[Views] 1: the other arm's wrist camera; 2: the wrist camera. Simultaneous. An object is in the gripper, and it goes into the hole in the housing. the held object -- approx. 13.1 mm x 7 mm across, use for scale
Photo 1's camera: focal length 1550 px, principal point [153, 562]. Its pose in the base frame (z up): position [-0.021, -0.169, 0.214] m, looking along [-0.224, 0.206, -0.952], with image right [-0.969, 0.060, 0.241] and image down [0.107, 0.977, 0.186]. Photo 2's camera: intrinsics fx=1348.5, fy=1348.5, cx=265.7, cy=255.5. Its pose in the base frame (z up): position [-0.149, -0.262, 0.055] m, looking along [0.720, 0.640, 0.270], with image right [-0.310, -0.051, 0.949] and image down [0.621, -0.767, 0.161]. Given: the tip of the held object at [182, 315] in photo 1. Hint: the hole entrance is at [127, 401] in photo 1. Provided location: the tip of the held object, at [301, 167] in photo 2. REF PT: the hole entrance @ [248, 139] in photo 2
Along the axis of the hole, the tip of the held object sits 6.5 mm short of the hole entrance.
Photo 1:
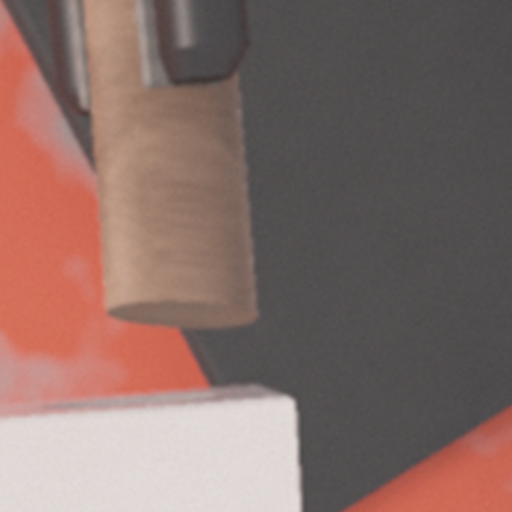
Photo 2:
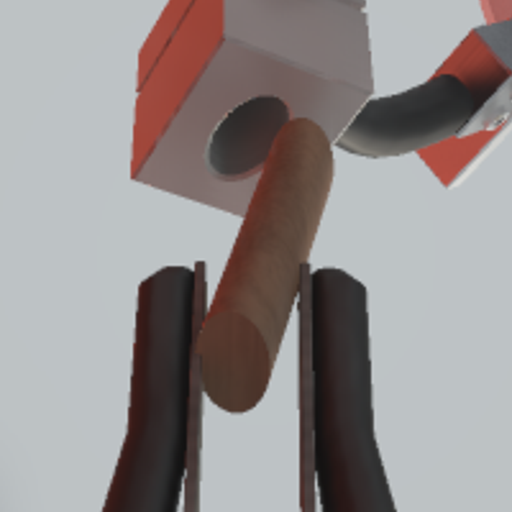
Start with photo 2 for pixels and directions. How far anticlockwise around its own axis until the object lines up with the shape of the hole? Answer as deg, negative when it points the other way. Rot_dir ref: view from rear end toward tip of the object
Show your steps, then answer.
Across its tip, its midline runs from [269, 162] to [333, 173]
Matched to the hole, that would run from [273, 151] to [329, 184]
So it's rolled about 27° anticlockwise
Answer: -27
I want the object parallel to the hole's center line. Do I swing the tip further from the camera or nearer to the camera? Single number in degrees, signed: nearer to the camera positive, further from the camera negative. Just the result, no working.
9
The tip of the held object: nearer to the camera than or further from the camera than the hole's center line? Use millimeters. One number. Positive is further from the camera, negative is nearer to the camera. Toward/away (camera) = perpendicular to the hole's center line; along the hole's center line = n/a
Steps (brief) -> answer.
Photo 2: tip at [301, 167], hole at [248, 139]
Photo 1: tip at [182, 315], hole at [127, 401]
Let g be the gap along the axis, d the offset away from photo 2's camera, and s the offset to the right in photo 2
s ≈ 5.7 mm
In photo 2 it looks 3.0 mm out along the axis: 0.7 g + 0.71 d - 0.02 s = 3.0
In photo 1 it looks 6.3 mm out along the axis: 1.0 g - 0.04 d - 0.06 s = 6.3
Solving: g = 6.6 mm, d = -2.1 mm
Answer: -2.1
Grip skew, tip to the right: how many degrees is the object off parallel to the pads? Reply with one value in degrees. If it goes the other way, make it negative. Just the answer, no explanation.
13
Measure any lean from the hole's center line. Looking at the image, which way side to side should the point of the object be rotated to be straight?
Left
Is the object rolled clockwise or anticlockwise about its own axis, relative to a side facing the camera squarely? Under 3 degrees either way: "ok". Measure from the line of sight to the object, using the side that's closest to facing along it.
anticlockwise
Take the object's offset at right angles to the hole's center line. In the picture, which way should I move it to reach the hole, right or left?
left
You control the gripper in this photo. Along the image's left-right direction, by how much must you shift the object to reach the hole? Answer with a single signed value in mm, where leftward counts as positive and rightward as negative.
+5.7 mm
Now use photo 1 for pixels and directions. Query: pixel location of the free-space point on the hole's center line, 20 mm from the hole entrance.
[108, 144]
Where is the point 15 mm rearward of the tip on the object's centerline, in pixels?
[168, 129]
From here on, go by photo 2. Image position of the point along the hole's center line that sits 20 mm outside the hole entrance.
[249, 278]
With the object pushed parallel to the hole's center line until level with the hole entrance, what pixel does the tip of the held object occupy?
[299, 125]
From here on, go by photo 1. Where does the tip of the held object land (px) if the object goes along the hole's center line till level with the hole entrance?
[188, 400]
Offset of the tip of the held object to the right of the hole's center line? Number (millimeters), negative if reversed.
4.8
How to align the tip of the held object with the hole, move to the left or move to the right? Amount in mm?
left, 4.8 mm
